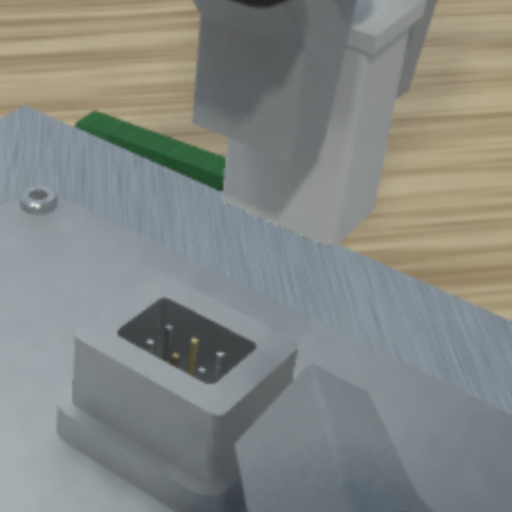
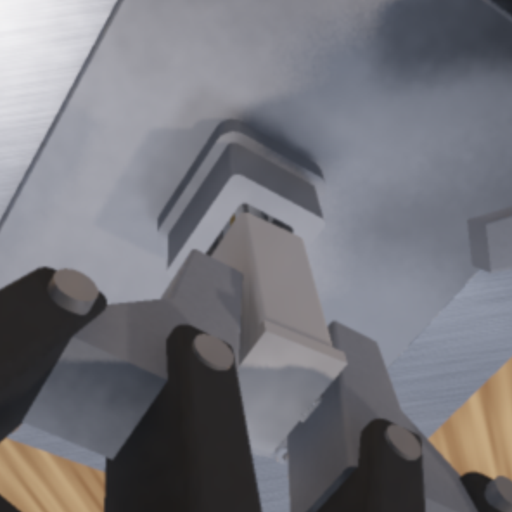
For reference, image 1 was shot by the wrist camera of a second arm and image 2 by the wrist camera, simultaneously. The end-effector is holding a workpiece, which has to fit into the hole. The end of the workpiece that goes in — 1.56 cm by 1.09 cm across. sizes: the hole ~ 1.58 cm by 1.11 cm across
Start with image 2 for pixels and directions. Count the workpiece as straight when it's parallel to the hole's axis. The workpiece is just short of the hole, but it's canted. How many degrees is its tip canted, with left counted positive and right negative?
+2°
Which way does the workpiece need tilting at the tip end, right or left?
Right
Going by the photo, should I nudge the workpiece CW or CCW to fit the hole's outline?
Nudge it 2° CW.
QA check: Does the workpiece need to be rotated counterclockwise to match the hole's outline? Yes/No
No
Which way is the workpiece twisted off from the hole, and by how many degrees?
Counterclockwise, 2°
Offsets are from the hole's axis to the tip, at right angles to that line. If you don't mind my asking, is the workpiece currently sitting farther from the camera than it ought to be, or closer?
closer
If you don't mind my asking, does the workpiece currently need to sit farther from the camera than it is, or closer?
farther
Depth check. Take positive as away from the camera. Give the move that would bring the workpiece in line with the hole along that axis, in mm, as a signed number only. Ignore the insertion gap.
+12
